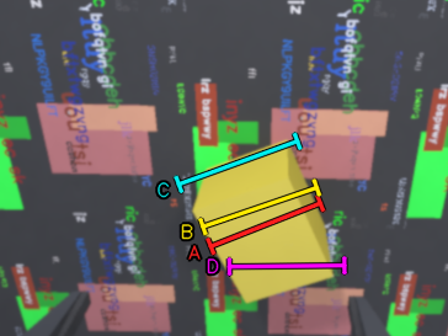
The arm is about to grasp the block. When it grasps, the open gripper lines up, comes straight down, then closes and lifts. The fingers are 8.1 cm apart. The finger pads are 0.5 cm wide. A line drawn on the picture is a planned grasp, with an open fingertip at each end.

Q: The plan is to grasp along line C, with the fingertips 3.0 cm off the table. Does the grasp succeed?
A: No
